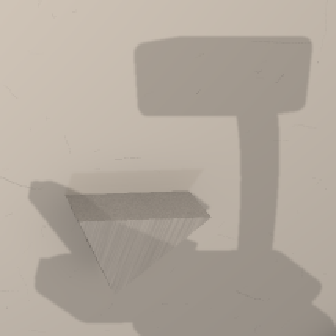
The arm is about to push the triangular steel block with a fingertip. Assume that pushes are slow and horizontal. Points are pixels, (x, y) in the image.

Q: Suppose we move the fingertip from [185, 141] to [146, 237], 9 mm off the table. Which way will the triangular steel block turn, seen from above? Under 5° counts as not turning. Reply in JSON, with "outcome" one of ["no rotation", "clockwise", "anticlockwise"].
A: {"outcome": "clockwise"}
